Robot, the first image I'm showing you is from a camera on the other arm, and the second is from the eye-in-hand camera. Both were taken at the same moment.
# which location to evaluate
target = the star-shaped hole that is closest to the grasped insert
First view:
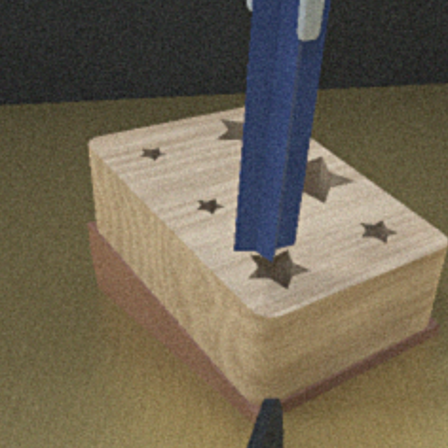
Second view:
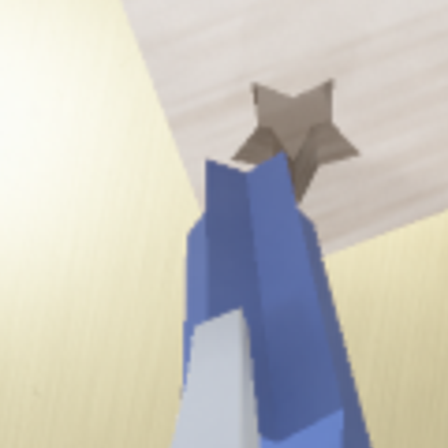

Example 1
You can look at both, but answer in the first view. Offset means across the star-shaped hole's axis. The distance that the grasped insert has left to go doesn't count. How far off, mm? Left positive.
6.3 mm
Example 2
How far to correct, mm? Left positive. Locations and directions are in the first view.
-6.3 mm
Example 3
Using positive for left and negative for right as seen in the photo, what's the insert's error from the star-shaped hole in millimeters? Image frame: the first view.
+6.3 mm
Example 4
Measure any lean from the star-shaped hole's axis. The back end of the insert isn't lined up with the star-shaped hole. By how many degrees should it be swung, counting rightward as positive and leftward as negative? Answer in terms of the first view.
-2°
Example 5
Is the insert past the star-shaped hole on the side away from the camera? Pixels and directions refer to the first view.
No
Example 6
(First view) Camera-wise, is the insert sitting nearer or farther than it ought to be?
nearer
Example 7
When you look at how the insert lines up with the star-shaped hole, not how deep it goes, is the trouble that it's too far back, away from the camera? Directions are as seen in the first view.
No
